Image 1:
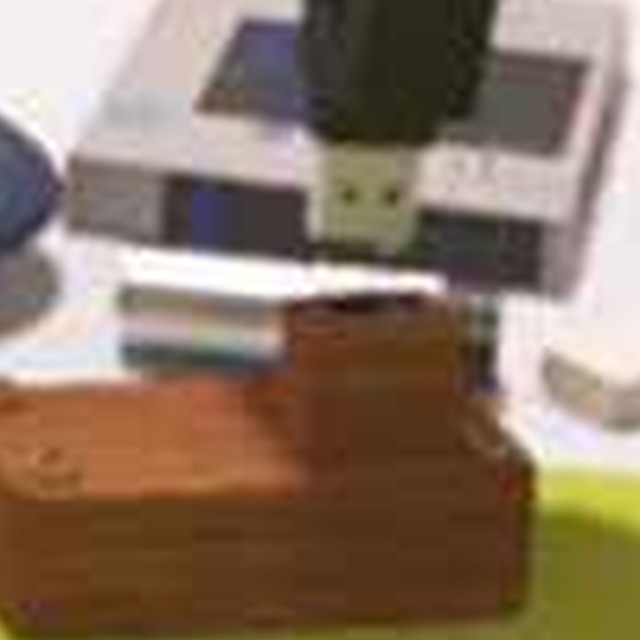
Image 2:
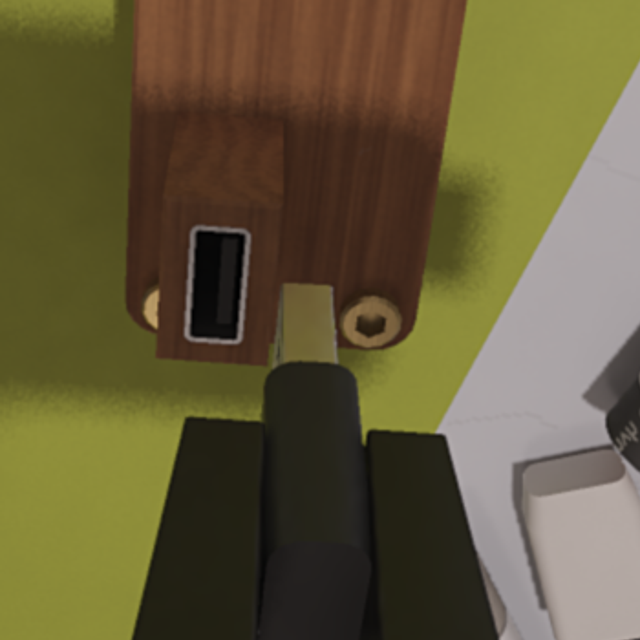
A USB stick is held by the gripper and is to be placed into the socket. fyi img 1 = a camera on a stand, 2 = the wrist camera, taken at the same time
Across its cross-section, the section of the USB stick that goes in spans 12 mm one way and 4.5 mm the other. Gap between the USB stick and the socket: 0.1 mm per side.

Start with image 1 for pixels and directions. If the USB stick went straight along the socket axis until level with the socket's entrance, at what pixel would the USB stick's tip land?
(354, 280)
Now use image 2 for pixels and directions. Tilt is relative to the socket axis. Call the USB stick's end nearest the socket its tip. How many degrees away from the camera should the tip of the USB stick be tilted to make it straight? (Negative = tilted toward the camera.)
4°
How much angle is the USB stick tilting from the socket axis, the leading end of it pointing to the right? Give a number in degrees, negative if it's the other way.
-1
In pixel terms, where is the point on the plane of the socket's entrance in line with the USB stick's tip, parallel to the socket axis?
(299, 297)
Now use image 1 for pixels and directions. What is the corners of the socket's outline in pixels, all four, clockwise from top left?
(317, 299), (414, 295), (428, 310), (331, 314)
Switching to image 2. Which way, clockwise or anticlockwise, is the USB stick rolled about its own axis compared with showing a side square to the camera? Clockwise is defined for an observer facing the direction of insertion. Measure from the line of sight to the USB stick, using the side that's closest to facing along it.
clockwise
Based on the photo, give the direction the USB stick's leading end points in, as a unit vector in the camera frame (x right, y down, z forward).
[-0.01, -0.50, 0.87]
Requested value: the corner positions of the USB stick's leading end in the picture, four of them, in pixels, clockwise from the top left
(281, 281), (332, 284), (318, 386), (270, 383)
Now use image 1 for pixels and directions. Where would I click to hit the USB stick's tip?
(357, 234)
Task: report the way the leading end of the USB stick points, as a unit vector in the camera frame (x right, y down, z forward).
[-0.09, 0.98, 0.18]
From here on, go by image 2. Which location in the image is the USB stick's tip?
(300, 335)
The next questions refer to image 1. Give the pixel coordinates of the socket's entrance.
(372, 305)
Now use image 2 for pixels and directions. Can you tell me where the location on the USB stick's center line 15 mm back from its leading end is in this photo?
(305, 460)
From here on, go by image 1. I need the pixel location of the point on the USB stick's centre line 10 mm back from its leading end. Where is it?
(368, 156)
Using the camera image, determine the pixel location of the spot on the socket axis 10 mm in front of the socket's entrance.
(378, 226)
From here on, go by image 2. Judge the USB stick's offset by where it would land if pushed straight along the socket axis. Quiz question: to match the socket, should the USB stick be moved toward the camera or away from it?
Toward it
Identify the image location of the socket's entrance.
(216, 286)
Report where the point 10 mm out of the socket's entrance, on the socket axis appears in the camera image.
(210, 351)
